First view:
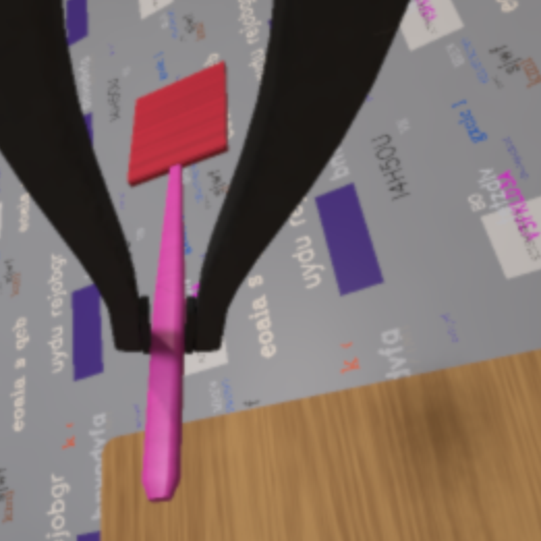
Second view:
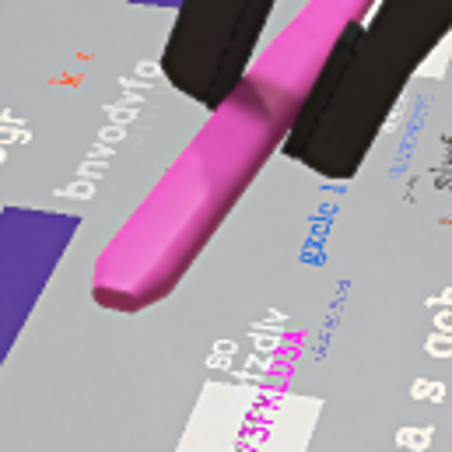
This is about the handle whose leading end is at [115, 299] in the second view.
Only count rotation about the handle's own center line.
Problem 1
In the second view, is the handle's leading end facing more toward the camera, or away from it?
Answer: Toward
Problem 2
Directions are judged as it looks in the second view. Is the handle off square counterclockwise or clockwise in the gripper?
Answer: Counterclockwise
